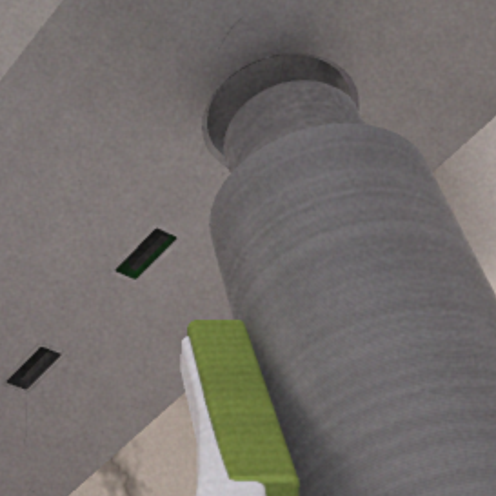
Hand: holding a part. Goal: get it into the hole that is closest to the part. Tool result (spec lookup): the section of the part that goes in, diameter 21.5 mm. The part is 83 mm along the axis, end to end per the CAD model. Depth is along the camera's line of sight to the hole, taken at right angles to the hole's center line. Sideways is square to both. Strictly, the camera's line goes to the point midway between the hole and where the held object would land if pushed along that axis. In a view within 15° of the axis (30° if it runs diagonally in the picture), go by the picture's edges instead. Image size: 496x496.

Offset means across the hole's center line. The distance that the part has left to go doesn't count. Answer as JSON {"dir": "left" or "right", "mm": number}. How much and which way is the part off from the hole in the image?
{"dir": "right", "mm": 0.7}

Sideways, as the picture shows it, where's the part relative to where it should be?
Too far right

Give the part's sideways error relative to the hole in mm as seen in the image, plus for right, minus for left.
+0.7 mm

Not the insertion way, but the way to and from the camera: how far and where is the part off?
2.1 mm too close to the camera

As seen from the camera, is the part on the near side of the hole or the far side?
near
